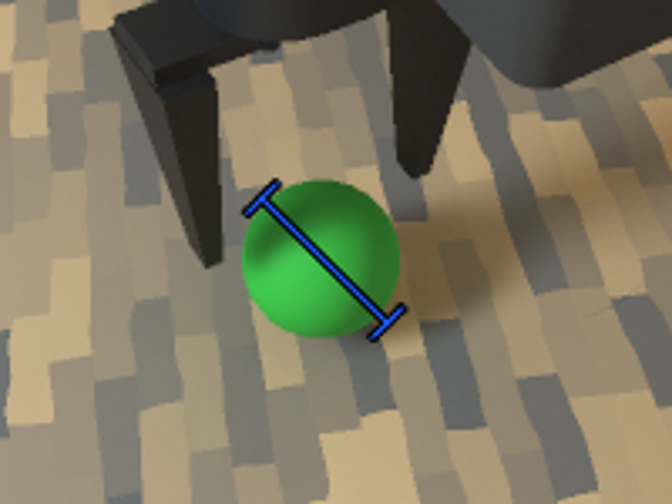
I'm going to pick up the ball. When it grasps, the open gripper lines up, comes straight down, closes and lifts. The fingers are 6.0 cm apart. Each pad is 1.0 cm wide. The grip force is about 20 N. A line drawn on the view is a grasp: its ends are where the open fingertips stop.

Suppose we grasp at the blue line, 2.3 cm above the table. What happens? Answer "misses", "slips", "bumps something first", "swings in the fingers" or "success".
success
